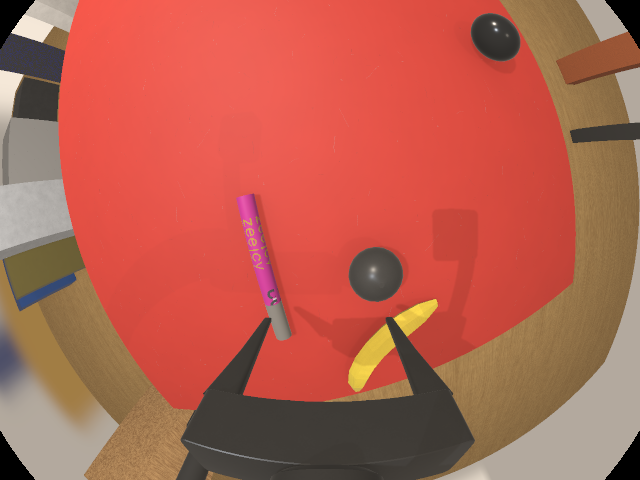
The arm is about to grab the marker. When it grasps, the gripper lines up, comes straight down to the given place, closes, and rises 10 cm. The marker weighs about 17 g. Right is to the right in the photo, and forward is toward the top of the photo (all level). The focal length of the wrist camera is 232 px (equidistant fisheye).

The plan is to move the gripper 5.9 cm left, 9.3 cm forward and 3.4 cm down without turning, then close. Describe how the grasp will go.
It's held firmly, and lifts cleanly.

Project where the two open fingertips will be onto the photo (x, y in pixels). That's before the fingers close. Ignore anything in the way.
[212, 201] and [313, 196]

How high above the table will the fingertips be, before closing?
0.8 cm

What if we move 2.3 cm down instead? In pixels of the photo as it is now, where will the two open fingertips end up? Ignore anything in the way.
[276, 306] and [379, 305]

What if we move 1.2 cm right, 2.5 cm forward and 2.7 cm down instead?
[290, 278] and [394, 277]
